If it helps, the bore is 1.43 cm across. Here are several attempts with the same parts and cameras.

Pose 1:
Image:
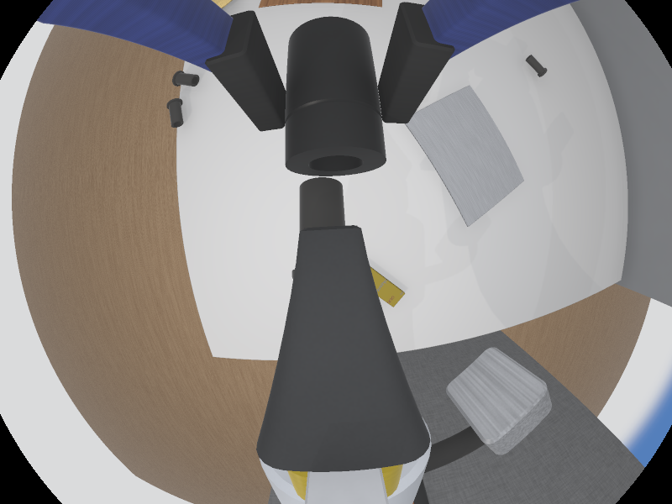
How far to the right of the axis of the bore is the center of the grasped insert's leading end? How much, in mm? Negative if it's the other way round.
-4.5
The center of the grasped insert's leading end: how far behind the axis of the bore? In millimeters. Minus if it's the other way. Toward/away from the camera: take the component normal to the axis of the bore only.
13.8
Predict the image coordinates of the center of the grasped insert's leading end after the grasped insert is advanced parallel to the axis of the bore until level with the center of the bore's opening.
(320, 177)

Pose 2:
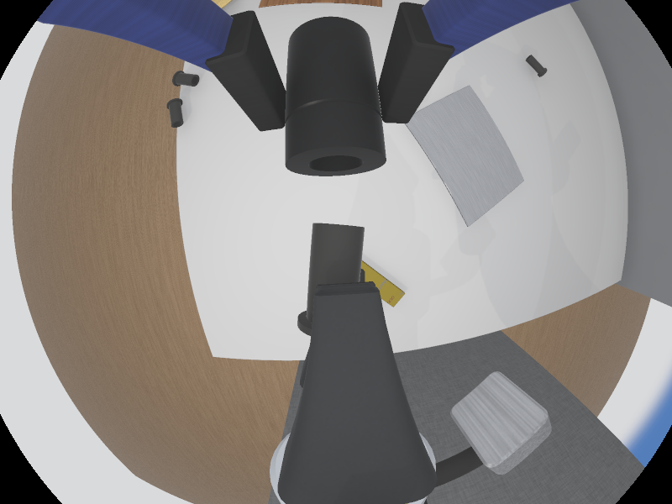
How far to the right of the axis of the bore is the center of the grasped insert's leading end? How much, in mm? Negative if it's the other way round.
-0.1
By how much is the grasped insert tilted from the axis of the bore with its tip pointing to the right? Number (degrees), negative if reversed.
8
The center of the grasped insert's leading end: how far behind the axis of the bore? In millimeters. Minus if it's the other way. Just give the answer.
1.9
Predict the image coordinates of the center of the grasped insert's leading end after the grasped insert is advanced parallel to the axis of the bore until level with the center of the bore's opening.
(335, 166)

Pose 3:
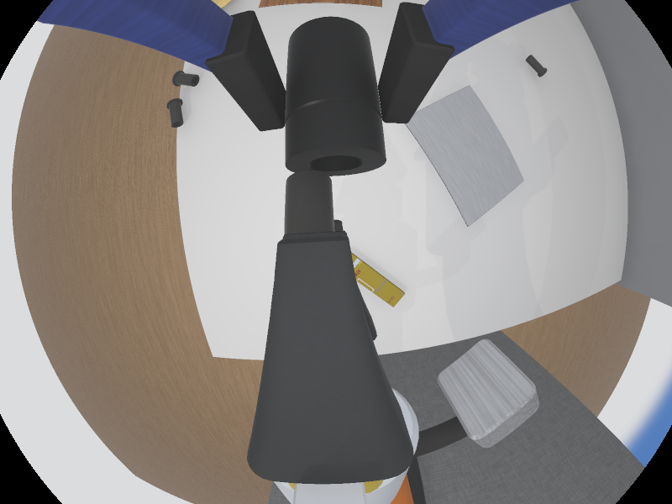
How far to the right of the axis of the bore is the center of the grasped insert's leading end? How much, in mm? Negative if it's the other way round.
-7.7
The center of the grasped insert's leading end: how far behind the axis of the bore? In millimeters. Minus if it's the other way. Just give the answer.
9.3
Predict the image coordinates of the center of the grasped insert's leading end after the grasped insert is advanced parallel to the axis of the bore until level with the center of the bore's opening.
(308, 174)

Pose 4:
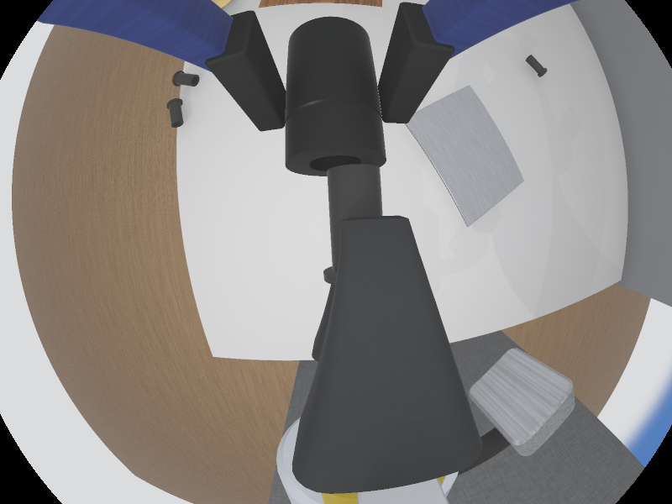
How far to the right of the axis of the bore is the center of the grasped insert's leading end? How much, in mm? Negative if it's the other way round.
4.5
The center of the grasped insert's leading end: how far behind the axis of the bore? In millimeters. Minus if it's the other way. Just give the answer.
0.0
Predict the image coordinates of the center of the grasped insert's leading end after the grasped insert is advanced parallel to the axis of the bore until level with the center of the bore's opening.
(353, 163)

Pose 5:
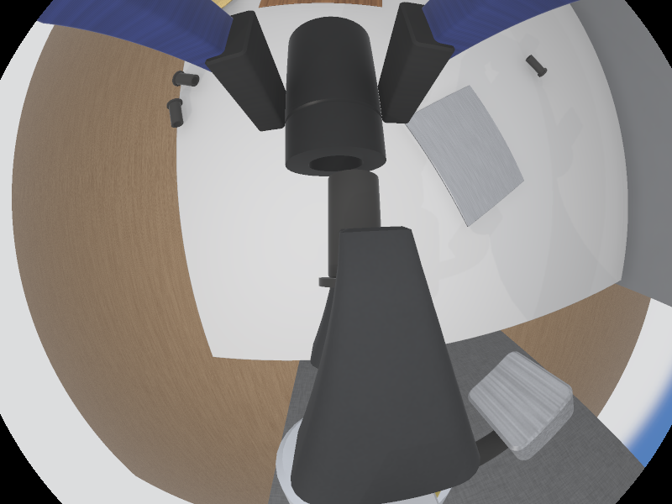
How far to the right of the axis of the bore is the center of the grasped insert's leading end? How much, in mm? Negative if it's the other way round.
4.4
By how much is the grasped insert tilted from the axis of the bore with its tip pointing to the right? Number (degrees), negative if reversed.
2
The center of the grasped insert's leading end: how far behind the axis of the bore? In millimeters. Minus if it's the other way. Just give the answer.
3.0
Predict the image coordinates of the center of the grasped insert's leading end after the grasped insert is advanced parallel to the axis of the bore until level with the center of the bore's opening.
(352, 166)

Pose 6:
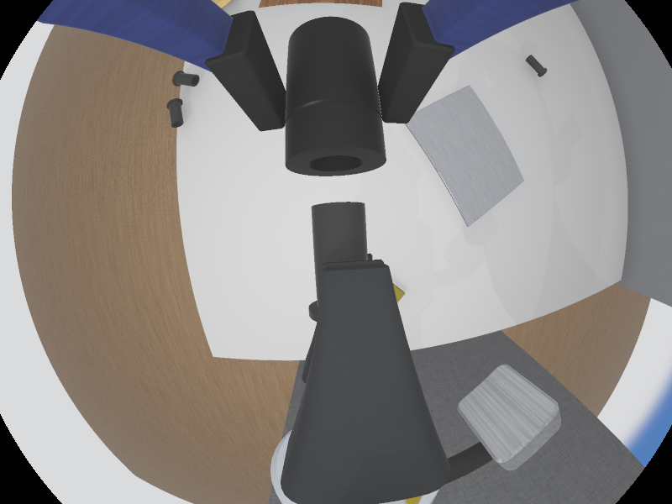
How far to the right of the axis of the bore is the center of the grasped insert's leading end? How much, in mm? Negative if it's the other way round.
0.0
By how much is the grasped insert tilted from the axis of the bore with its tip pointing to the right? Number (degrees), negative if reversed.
0
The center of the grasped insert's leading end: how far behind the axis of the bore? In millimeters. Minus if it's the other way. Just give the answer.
0.0
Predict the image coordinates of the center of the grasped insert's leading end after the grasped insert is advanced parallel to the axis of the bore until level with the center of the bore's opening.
(335, 164)
